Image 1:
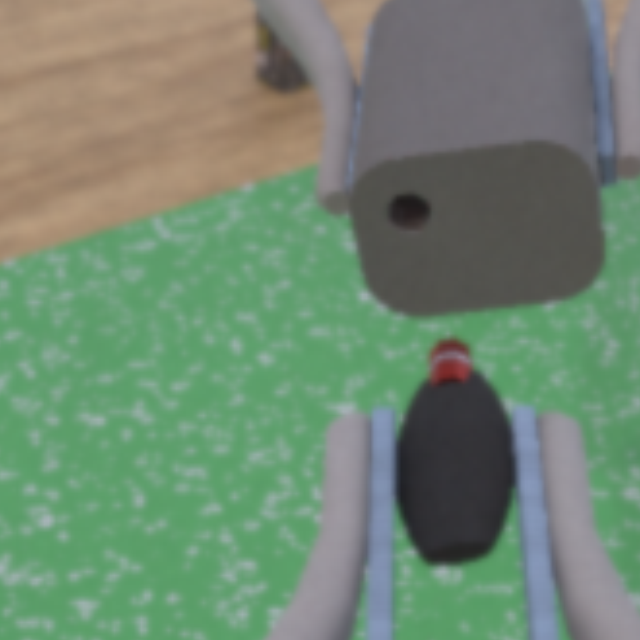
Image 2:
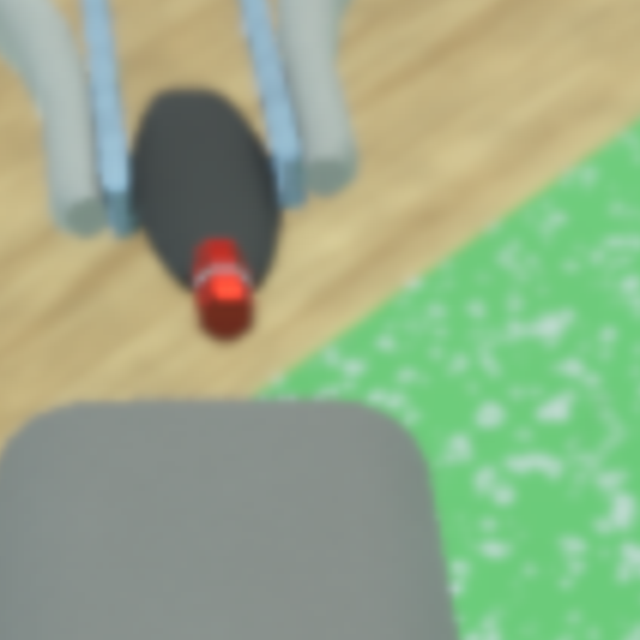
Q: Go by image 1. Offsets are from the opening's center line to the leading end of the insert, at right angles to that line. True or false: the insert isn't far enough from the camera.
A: True
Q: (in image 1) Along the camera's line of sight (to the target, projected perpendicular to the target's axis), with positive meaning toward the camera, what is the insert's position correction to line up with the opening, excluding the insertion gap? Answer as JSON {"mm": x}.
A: {"mm": -1}
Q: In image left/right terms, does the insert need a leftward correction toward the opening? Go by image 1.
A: Yes
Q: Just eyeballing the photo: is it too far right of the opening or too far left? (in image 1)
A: It's too far right.
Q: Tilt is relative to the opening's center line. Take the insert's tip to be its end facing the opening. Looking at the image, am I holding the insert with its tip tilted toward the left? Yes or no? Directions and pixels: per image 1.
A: Yes
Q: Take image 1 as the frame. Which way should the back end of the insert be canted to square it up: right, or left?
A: It should be canted left.
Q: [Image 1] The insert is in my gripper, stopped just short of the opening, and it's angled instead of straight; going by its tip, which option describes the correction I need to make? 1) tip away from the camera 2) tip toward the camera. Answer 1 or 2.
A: 2
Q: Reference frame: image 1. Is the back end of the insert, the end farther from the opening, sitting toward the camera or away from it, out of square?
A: Toward the camera
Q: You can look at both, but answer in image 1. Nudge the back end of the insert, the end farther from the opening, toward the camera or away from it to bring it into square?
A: Away from it
